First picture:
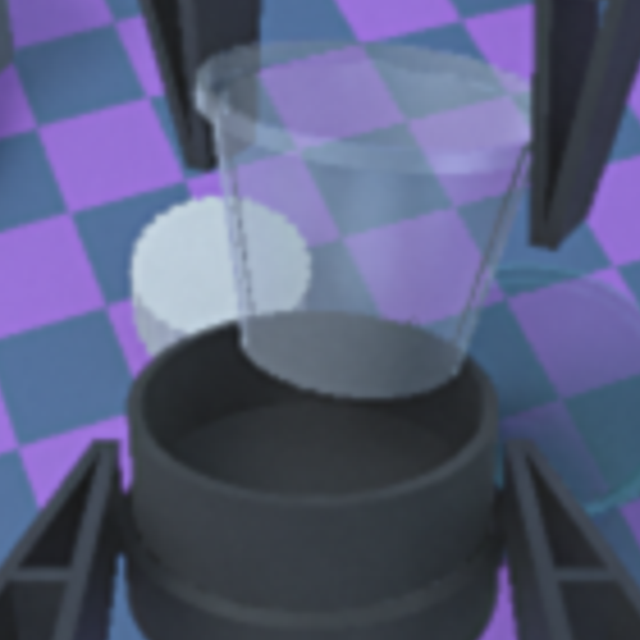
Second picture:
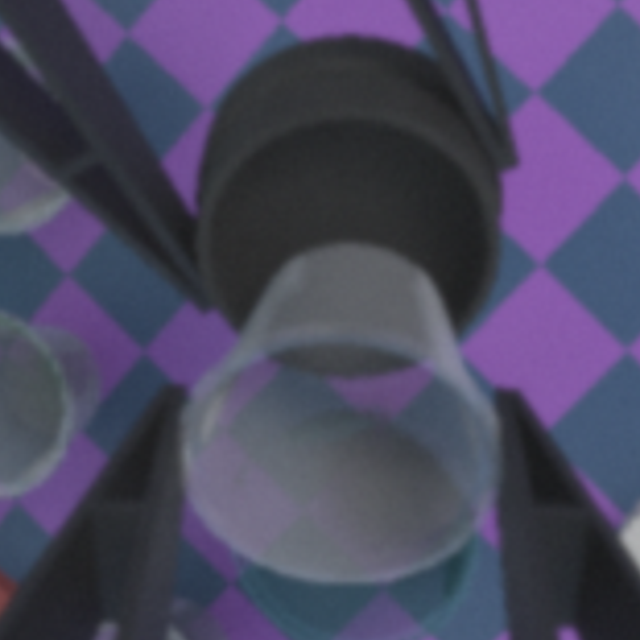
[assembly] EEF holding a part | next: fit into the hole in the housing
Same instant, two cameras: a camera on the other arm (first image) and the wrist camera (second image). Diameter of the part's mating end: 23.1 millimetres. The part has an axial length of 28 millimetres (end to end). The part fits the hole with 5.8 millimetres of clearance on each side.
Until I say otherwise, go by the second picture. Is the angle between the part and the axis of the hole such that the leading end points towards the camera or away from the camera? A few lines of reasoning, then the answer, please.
If it were straight, the part would be seen about 30° from end-on
It's seen about 35° from end-on
Its back end leans 35 - 30 = 5° away from the camera, so its leading end points towards the camera
=> Towards
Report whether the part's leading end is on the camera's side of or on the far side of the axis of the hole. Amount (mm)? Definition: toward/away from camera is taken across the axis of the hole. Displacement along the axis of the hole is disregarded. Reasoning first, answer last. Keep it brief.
The second picture: leading end at (352, 322), hole at (349, 249)
The first picture: leading end at (352, 344), hole at (312, 398)
Let g be the gap along the axis, d the offset away from the second picture's camera, and s the offset to the right in the second picture
s ≈ 0.4 mm
In the second picture it looks 9.1 mm out along the axis: 0.45 g + 0.89 d = 9.1
In the first picture it looks 5.6 mm out along the axis: 0.86 g + 0.46 d + 0.24 s = 5.6
Solving: g = 1.3 mm, d = 9.6 mm
=> Far side, 9.6 mm
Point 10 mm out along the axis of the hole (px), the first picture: (312, 309)
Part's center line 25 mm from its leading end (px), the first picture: (377, 117)
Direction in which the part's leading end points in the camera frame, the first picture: [-0.09, 0.87, 0.48]
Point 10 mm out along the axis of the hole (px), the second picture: (349, 288)
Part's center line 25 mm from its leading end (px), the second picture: (340, 450)
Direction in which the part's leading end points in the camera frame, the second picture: [0.07, -0.63, 0.77]
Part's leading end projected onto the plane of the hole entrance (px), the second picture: (352, 317)
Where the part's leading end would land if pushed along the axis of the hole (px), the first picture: (352, 355)
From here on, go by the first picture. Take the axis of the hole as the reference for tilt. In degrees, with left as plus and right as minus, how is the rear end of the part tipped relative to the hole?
-5°
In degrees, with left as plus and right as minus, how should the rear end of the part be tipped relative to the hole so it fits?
+5°
